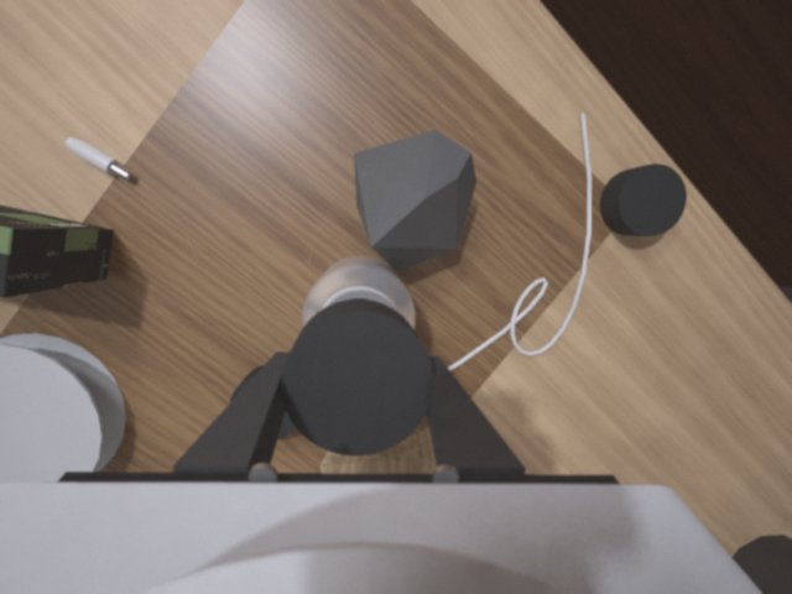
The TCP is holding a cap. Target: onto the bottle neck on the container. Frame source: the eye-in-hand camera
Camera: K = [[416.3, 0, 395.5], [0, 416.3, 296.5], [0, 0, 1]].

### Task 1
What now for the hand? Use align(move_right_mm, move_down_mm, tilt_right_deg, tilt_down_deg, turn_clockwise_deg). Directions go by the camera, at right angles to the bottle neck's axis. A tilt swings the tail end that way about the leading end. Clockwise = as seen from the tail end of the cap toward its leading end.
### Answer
align(0.1, 0.0, -1, 0, 0)
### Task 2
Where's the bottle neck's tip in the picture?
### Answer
(359, 333)
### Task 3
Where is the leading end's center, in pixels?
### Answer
(358, 362)
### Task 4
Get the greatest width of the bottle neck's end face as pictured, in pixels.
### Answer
84 px
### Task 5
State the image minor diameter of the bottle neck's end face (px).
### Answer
81 px
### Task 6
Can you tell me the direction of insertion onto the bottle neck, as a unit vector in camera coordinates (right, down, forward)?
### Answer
[-0.08, -0.15, 0.98]
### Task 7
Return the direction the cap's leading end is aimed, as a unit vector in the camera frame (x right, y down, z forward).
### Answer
[-0.10, -0.16, 0.98]
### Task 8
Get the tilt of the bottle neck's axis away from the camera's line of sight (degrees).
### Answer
14 degrees
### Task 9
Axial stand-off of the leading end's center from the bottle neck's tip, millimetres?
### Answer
Can't tell exactly from nearly end-on: about 28 to 47 mm. A look from the side would help.
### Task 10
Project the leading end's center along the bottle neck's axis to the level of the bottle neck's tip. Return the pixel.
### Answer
(358, 333)
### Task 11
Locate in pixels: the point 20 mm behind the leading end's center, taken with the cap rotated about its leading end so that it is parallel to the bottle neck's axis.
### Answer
(357, 384)
